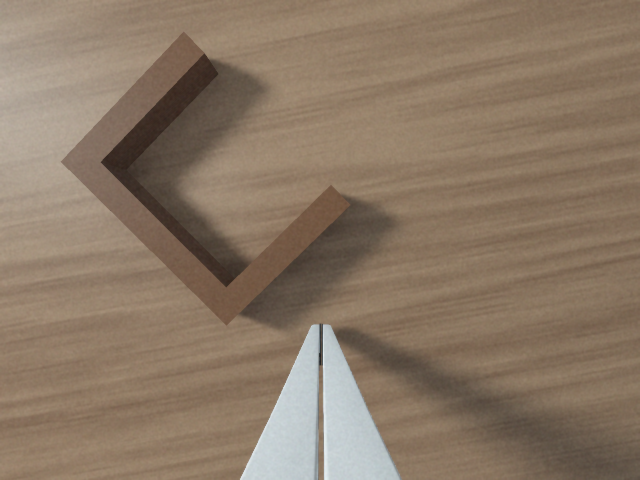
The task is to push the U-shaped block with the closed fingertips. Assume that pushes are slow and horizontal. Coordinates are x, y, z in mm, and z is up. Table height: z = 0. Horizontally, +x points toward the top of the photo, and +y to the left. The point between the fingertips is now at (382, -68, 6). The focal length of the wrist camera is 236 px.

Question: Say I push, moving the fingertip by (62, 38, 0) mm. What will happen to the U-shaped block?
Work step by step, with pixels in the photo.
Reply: The push goes from (321, 328) to (258, 226).
In the photo, it goes mostly up.
The center of mass is at (196, 202).
The push's line passes right of the center of mass.
Pushing up, right of the center of mass, turns it counterclockwise.
Answer: It slides, and turns counterclockwise by about 5° (seen from above).
